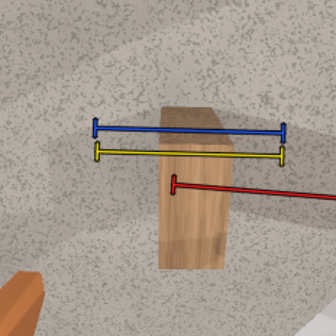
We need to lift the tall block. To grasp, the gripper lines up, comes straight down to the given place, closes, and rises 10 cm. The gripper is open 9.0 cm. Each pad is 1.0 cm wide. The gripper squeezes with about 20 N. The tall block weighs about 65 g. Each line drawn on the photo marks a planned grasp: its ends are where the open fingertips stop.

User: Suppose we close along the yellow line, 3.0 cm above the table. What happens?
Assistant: It's held firmly, and lifts cleanly.
